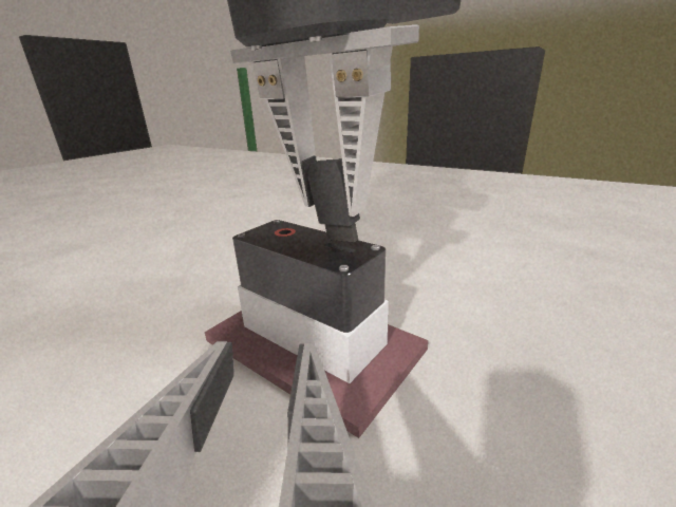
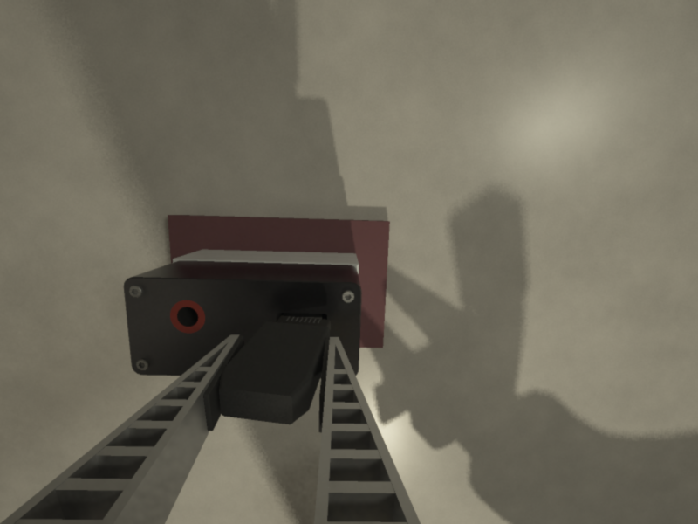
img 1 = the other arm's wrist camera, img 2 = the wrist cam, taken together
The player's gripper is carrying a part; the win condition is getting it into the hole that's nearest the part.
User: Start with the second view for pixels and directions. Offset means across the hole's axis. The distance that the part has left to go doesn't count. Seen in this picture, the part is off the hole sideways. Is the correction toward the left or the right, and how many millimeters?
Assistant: Toward the left, 1.7 mm
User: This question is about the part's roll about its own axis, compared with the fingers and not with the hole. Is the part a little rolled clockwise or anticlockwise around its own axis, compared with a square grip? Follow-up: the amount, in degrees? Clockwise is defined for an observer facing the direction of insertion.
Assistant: Anticlockwise, 0.3°
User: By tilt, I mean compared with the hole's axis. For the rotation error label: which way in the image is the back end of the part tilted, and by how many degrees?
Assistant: Left, 6.7°
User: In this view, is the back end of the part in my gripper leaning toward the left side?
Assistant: Yes
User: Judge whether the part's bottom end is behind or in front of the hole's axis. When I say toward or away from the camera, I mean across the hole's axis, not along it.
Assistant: In front
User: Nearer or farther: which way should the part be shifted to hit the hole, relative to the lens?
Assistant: Farther
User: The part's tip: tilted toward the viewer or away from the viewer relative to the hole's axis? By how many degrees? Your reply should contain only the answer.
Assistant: Toward, 6.7°
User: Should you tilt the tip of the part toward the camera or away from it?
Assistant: away
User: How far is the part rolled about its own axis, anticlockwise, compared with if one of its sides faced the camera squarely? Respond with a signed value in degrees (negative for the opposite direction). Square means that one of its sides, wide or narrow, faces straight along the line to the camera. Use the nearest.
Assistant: 28.4
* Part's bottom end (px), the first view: [342, 239]
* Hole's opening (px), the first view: [339, 247]
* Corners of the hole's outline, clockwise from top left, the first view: [323, 245], [328, 242], [356, 250], [351, 253]
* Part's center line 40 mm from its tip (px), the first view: [328, 171]
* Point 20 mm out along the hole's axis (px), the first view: [338, 215]
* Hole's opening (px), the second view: [301, 319]
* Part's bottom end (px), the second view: [305, 322]
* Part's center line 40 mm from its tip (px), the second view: [264, 392]
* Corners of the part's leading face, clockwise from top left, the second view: [280, 315], [330, 319], [330, 330], [280, 326]
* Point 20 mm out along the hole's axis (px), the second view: [293, 341]
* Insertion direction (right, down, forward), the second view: [-0.02, -0.17, 0.98]
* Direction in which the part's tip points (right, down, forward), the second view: [0.13, -0.24, 0.96]
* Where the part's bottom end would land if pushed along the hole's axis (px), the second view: [306, 317]
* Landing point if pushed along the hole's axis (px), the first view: [343, 248]
